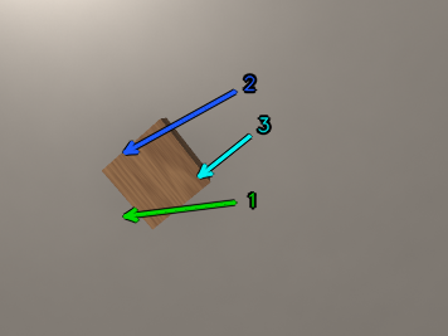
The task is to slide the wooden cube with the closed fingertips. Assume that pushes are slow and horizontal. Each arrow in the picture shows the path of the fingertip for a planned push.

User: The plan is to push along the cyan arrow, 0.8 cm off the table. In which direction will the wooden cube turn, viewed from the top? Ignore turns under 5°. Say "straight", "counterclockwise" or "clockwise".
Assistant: clockwise

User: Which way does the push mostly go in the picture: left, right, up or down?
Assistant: left

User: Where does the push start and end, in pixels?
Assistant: From (249, 136) to (200, 176)
